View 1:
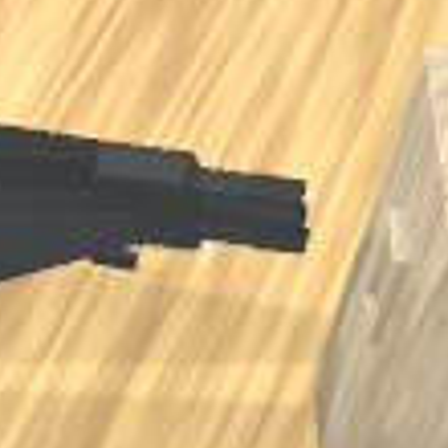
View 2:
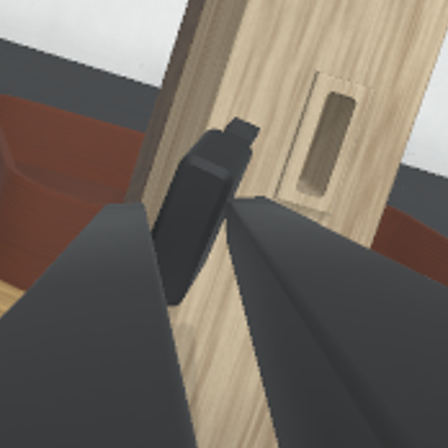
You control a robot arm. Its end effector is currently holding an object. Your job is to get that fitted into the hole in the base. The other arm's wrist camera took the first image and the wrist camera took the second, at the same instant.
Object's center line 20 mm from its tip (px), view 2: [203, 201]
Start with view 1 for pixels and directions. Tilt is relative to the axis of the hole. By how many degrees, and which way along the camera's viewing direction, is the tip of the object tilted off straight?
19° toward the camera
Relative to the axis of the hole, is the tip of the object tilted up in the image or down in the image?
Down
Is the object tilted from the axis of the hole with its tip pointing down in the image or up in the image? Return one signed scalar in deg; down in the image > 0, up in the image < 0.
7
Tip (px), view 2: [229, 165]
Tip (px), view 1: [305, 218]
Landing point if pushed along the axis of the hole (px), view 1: [357, 219]
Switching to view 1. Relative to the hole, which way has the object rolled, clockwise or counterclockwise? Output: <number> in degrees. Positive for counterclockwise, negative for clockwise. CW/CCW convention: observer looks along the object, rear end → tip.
-4
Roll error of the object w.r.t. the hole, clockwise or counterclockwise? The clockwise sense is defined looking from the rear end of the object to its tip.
Clockwise
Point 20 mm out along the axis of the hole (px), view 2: [357, 166]
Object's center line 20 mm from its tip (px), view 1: [188, 202]
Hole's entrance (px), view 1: [375, 277]
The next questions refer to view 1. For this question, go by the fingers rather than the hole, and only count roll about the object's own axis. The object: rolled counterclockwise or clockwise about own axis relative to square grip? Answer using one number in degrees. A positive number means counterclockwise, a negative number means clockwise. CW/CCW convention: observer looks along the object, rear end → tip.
-23
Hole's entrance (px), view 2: [325, 145]
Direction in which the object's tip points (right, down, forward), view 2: [0.22, -0.27, 0.94]
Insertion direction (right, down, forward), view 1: [1.00, 0.01, 0.04]
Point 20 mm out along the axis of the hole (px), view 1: [251, 275]
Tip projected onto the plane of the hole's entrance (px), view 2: [221, 155]
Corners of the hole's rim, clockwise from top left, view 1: [386, 229], [389, 258], [365, 322], [362, 295]
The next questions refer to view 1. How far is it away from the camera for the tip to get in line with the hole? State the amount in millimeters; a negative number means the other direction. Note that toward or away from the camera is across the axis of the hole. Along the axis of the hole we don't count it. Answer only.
-15
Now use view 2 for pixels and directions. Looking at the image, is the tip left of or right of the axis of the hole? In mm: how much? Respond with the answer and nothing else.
18 mm left
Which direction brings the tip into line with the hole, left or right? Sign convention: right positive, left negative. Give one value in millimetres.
18
